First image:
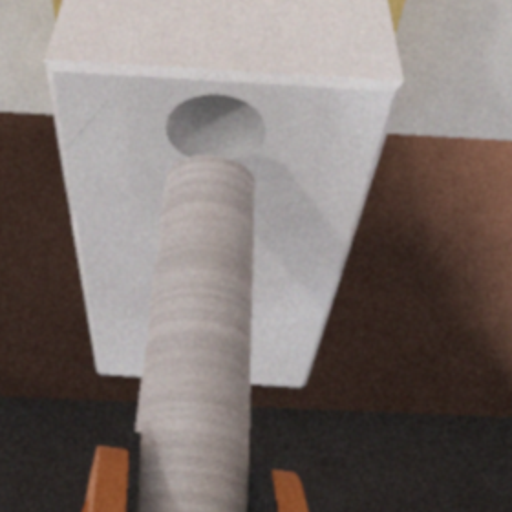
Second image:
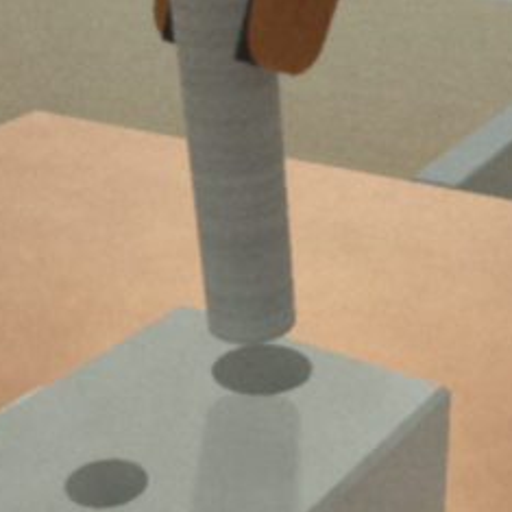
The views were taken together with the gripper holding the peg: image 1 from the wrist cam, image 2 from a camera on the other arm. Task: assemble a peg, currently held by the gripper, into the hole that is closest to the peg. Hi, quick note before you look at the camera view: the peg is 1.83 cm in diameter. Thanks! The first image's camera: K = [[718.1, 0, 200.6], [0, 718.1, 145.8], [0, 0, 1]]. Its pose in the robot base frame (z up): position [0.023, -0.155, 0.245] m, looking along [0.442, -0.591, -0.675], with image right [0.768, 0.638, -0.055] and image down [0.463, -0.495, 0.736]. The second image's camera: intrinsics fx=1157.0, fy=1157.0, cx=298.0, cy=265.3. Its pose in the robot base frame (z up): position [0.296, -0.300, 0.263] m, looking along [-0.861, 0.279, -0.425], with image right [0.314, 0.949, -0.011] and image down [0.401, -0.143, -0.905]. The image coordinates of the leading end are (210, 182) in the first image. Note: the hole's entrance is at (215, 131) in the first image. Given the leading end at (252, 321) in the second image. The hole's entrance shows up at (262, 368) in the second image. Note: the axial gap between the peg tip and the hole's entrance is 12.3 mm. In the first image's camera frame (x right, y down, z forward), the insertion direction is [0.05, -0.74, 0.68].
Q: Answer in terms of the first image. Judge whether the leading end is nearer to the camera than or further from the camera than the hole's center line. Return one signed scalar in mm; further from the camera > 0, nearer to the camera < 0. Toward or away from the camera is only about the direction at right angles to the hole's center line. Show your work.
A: The first image: leading end at (210, 182), hole at (215, 131)
The second image: leading end at (252, 321), hole at (262, 368)
Let g be the gap along the axis, d the offset away from the first image's camera, and s the offset to the right in the first image
s ≈ -0.5 mm
In the first image it looks 10.5 mm out along the axis: 0.72 g + 0.69 d = 10.5
In the second image it looks 9.8 mm out along the axis: 0.86 g - 0.41 d - 0.3 s = 9.8
Solving: g = 12.3 mm, d = 2.3 mm
=> 2.3
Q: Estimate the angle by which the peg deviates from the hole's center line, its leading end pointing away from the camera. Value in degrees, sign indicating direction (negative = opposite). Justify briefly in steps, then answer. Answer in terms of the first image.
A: If it were straight, the peg would be seen about 50° from end-on
It's seen about 55° from end-on
Its back end leans 55 - 50 = 5° further from the camera, so its leading end points nearer to the camera
=> -5
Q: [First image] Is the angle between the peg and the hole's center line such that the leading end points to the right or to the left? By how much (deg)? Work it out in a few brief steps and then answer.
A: Leading end at (210, 182)
50 mm back along its center line: (192, 434)
If it were straight, that would be at (196, 426)
The difference has a component of 3.4 px to the left
At about 6.27 px/mm, that's 3.4 / 6.27 = 0.5 mm
Its back end leans asin(0.5 / 50) = 1° that way, so its leading end points to the right
=> Right, 1°
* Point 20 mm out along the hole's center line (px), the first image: (211, 205)
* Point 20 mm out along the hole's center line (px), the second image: (259, 283)
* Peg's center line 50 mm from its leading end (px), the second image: (230, 89)
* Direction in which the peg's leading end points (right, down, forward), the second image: [0.06, 0.88, 0.47]
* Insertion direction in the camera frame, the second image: [0.01, 0.91, 0.43]
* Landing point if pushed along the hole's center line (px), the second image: (253, 373)
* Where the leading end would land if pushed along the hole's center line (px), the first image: (213, 138)
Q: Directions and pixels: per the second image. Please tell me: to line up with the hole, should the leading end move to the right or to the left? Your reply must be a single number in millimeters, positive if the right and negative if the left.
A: 1.8
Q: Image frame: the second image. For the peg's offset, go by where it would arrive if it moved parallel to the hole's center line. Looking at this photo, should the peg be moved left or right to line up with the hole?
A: It should be moved right.
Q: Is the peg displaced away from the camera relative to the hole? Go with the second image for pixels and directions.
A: No
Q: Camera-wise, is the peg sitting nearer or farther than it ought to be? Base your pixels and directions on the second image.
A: nearer
